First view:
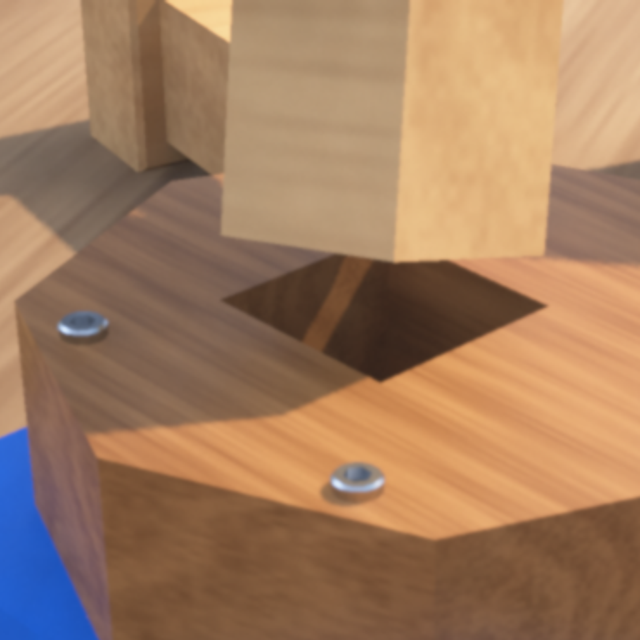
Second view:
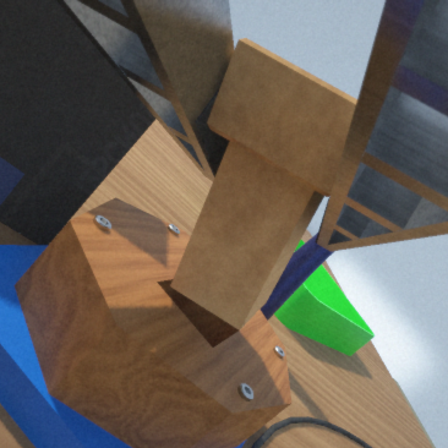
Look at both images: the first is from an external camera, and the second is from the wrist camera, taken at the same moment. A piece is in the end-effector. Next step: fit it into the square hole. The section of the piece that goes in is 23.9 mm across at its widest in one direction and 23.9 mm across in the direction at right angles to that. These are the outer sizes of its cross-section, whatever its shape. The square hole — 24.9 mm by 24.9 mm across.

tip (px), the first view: [383, 245]
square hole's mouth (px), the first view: [384, 303]
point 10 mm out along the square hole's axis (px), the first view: [385, 217]
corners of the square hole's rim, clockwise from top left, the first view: [219, 300], [388, 232], [549, 306], [380, 383]
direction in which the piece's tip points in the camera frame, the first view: [-0.07, 0.97, 0.21]
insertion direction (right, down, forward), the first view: [-0.03, 0.84, 0.54]
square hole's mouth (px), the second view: [202, 308]
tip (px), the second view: [222, 295]
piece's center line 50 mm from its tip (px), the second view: [296, 142]
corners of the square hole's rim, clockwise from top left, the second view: [156, 281], [194, 275], [240, 329], [212, 348]
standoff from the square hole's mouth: 0.007 m
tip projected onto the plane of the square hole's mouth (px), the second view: [205, 310]
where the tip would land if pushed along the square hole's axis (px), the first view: [383, 309]

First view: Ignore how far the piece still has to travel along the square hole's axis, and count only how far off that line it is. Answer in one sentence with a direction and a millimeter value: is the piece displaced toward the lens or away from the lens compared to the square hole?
It is displaced 1 mm toward the lens.

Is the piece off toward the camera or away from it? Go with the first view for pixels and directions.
toward

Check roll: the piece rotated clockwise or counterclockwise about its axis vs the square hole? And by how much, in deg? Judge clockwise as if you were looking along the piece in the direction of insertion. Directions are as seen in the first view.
counterclockwise, 4.1°

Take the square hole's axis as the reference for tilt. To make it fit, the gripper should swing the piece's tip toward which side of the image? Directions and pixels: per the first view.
Right

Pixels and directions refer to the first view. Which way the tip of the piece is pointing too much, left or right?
It points too much to the left.

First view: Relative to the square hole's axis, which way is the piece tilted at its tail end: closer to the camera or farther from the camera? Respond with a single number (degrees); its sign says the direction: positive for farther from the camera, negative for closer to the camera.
20.3
